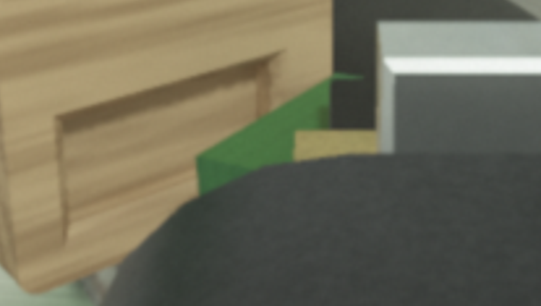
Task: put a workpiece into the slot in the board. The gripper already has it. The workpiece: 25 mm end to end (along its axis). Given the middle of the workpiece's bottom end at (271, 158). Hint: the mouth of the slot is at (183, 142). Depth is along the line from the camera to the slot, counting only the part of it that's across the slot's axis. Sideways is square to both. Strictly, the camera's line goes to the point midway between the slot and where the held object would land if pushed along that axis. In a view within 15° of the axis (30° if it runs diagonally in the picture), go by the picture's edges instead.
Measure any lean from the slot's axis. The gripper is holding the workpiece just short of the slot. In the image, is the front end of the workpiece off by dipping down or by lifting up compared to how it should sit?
down
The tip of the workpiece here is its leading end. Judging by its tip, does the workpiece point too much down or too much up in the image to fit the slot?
down
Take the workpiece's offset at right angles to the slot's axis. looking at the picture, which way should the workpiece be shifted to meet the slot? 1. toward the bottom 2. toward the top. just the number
1
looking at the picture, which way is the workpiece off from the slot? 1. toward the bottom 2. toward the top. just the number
2
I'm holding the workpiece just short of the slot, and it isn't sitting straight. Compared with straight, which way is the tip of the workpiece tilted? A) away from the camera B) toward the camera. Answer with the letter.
B
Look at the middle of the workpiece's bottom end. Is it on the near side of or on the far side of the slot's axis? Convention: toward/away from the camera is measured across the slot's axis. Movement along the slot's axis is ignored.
far side
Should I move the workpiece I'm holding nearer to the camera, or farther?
I should move it nearer.
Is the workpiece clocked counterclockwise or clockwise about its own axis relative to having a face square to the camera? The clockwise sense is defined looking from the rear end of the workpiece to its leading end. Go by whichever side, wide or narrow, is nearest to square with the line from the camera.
counterclockwise
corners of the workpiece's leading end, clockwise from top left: (194, 157), (329, 77), (334, 158), (203, 252)
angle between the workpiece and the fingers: 58°
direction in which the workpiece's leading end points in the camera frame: [-0.85, -0.09, 0.52]
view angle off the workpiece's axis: 57°
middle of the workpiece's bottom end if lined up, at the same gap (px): (224, 168)
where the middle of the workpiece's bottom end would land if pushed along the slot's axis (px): (228, 133)
